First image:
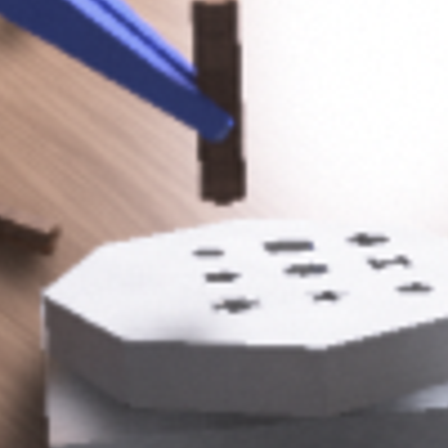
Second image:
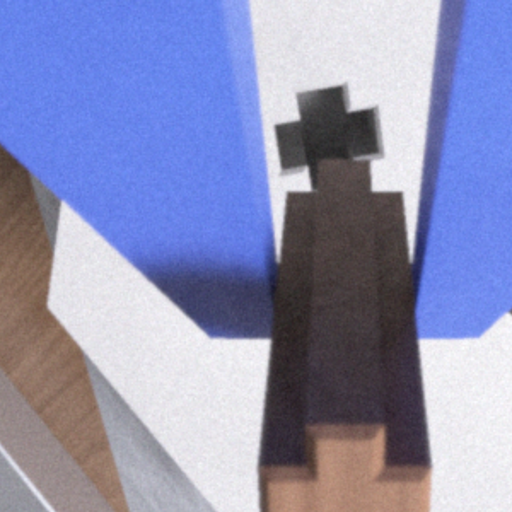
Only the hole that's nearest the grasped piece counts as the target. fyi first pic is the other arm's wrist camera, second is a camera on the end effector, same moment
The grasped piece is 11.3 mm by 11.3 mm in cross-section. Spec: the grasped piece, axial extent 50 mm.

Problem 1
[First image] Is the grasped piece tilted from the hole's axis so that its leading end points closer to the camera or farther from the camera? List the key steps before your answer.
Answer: If it were straight, the grasped piece would be seen about 77° from end-on
It's seen about 72° from end-on
Its rear end leans 77 - 72 = 5° closer to the camera, so its leading end points farther from the camera
So: farther

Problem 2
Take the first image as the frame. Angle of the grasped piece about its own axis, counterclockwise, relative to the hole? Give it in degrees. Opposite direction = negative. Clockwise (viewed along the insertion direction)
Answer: -8

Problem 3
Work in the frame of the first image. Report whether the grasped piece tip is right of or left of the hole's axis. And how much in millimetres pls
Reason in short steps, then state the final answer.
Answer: Leading end at (223, 198), hole at (235, 304)
Gap along the axis ≈ 27.2 mm
Pushed straight in, it lands at (228, 305)
Its miss has a component of 7.1 px left
Scale that way ≈ 4.02 px/mm
Offset = 7.1 / 4.02 = 1.8 mm
So: left, 1.8 mm
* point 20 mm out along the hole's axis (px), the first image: (232, 226)
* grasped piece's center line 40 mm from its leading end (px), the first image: (216, 37)
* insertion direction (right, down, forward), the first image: [0.06, 0.95, 0.30]
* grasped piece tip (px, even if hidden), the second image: (344, 212)
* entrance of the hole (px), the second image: (327, 140)
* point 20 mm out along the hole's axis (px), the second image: (342, 203)
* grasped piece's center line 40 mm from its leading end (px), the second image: (344, 427)
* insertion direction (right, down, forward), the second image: [-0.09, -0.56, 0.83]
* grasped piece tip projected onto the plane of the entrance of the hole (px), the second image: (323, 125)
